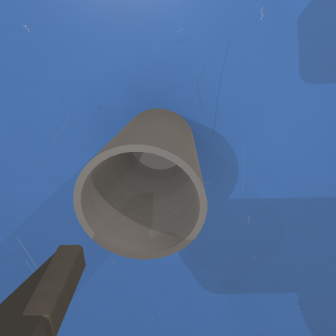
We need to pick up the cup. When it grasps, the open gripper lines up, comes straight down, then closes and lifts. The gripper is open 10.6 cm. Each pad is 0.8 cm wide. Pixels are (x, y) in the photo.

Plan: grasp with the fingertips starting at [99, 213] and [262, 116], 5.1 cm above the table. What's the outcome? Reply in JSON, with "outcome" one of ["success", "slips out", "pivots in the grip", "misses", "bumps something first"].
{"outcome": "success"}
